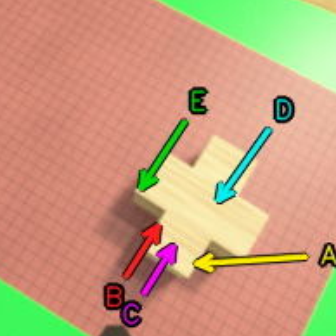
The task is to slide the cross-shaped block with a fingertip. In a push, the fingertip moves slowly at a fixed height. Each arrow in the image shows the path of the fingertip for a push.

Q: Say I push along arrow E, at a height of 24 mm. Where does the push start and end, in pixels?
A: From (184, 121) to (141, 187)

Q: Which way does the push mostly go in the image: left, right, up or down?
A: down

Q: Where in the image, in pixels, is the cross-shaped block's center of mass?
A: (195, 207)

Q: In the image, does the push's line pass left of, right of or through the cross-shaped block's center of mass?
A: Left of it

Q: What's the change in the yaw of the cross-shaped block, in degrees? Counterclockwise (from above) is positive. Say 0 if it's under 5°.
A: 42
